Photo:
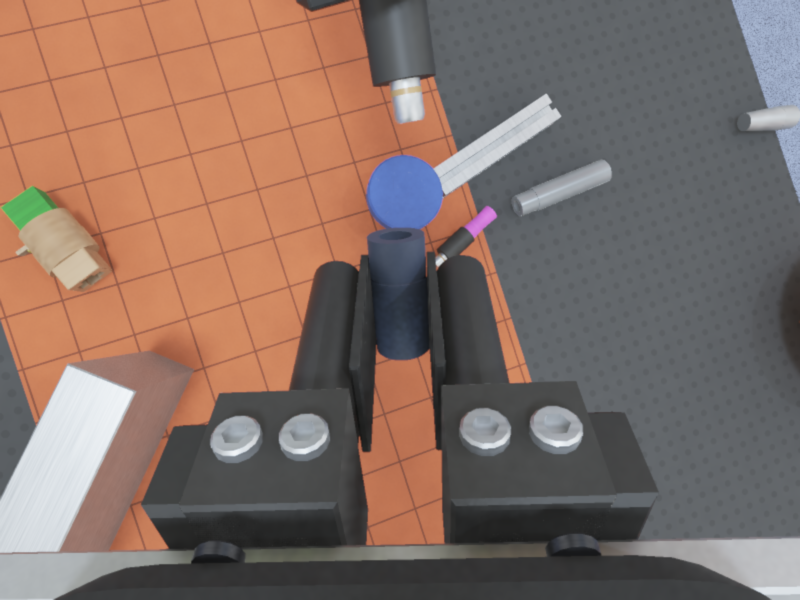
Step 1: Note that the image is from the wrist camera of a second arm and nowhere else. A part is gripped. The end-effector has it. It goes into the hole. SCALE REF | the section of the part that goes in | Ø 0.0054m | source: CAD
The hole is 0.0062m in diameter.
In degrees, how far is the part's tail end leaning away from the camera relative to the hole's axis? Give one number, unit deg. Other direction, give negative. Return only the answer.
6
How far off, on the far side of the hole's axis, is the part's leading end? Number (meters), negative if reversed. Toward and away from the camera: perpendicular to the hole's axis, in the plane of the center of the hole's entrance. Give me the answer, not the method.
0.0021
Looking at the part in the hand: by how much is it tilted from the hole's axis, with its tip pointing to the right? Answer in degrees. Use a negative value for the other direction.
5
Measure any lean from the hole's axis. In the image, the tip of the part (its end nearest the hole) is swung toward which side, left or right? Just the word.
right
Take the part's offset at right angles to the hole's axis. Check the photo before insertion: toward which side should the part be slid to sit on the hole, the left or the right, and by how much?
The left, 4.0 mm
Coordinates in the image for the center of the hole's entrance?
(395,235)
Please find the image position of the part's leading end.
(410,121)
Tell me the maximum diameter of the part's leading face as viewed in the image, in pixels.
26
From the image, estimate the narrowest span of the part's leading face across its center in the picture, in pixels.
1
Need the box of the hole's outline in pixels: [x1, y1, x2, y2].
[379, 230, 411, 239]
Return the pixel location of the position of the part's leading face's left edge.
(397,123)
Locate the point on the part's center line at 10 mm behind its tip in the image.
(401,60)
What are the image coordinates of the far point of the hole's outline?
(395,230)
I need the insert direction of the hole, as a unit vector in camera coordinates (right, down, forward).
[0.07, 0.92, 0.39]
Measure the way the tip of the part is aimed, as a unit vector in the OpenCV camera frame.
[0.16, 0.94, 0.30]
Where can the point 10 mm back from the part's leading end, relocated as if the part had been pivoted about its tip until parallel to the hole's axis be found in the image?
(406,59)
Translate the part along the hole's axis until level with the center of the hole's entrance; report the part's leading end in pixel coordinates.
(416,230)
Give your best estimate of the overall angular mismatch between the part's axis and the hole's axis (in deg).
8
